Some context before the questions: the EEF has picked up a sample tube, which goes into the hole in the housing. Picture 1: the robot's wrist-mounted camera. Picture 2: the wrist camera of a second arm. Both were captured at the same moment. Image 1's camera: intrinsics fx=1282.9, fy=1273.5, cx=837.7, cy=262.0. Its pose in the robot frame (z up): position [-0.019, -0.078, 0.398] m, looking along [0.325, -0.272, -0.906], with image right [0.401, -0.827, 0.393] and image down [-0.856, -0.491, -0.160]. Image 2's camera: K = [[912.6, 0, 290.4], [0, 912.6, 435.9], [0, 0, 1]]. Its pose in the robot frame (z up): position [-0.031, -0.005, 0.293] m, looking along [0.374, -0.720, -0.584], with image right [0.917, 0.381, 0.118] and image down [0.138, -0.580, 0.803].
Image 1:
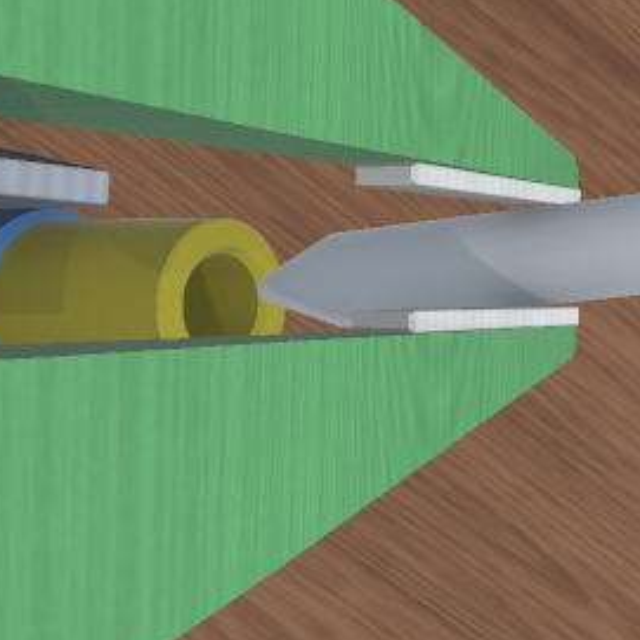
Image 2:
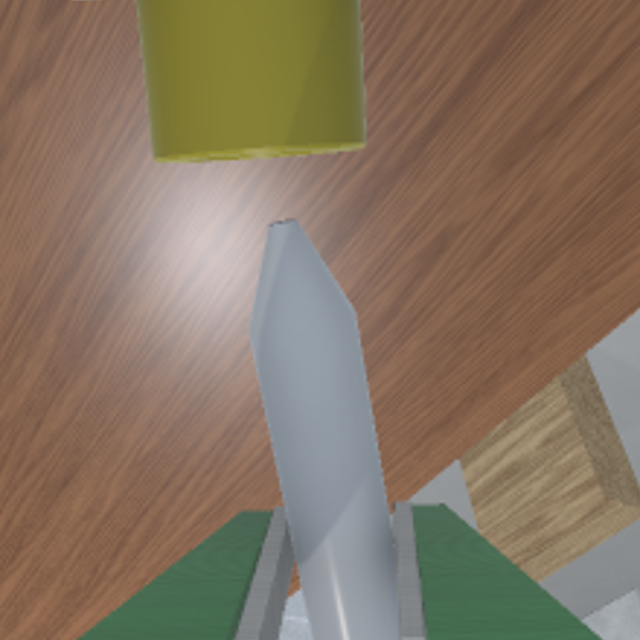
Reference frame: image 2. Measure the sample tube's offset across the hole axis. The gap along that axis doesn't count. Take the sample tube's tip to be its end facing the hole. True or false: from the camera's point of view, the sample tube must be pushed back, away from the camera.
True
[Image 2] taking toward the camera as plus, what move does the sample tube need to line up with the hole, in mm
-1.5 mm
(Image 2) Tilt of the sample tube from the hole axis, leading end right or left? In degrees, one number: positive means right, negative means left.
-6.8
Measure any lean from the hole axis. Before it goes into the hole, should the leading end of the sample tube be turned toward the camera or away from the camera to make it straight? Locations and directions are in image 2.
away
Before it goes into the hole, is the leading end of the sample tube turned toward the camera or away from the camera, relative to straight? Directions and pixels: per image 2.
toward
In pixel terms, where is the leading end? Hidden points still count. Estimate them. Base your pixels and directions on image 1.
(266, 289)
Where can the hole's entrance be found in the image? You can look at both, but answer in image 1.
(227, 304)
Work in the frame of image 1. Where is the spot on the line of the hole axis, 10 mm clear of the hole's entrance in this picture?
(290, 305)
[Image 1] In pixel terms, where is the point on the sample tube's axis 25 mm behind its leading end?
(437, 268)
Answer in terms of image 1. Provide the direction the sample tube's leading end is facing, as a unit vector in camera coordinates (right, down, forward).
[-0.97, 0.11, 0.22]
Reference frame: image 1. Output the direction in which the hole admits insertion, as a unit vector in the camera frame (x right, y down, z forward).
[-0.96, 0.00, 0.27]
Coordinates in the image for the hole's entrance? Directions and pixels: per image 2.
(260, 155)
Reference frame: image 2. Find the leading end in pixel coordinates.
(282, 222)
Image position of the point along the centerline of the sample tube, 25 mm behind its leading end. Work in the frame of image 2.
(322, 433)
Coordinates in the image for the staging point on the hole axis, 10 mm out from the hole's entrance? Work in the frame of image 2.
(267, 248)
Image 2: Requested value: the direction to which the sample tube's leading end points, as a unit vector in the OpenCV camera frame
[-0.19, -0.93, -0.31]
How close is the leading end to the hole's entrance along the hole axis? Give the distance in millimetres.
7.2 mm
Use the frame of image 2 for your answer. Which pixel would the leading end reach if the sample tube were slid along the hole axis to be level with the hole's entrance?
(278, 154)
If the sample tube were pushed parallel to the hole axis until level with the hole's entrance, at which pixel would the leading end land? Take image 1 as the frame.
(220, 288)
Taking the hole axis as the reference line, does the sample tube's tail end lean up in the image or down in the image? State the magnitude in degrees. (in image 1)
6.5 degrees up
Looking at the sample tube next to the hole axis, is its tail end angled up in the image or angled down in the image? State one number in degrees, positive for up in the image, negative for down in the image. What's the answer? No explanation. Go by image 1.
6.5
